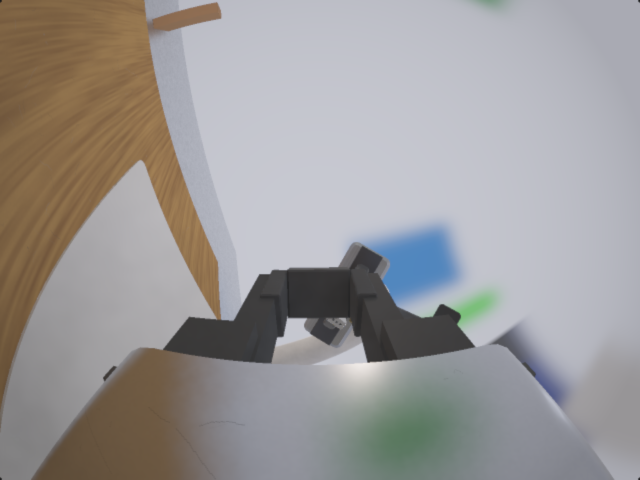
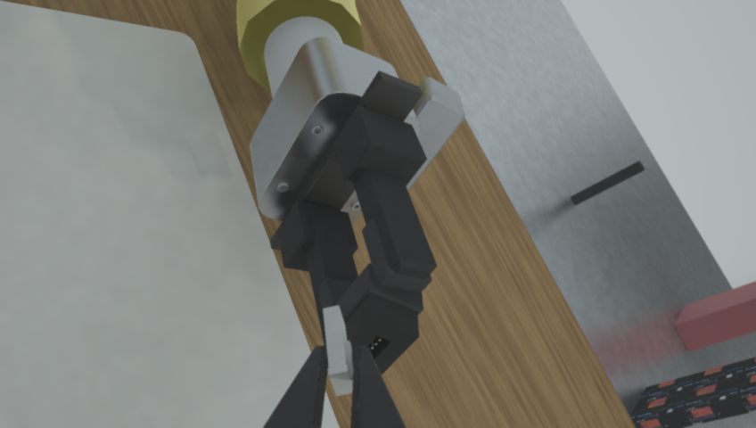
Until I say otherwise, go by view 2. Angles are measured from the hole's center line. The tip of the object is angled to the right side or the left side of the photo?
It is angled to the left side.
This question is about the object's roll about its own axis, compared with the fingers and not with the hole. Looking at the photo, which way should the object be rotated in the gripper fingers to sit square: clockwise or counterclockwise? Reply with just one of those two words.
clockwise
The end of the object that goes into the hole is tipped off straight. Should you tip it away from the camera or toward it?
away
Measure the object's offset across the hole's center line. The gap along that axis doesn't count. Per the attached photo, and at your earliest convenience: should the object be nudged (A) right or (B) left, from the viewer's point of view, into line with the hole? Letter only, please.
A
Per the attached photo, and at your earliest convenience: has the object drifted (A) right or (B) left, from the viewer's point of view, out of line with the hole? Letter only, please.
B
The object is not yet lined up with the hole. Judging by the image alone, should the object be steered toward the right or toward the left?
Toward the right
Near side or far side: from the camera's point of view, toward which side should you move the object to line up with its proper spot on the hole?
Far side
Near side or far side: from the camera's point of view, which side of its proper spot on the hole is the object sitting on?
Near side
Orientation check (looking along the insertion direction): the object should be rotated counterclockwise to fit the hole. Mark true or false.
False
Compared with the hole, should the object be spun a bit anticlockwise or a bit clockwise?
clockwise
